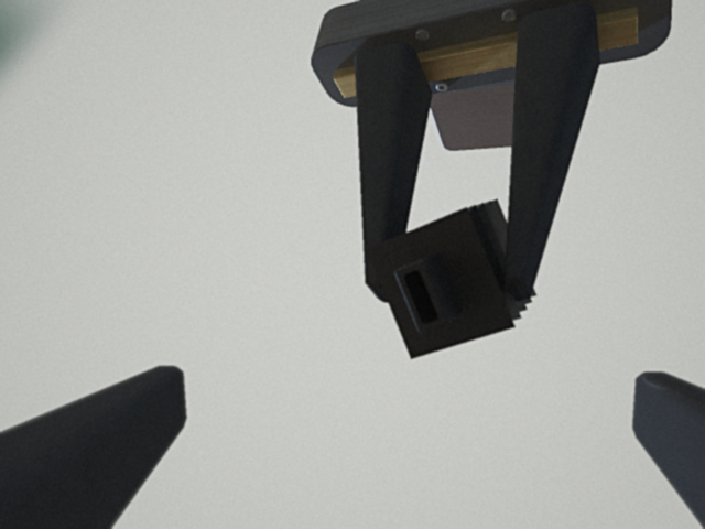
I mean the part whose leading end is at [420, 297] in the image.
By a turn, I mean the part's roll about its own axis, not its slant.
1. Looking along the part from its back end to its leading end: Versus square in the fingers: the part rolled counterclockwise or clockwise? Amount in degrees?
Clockwise, 18 deg
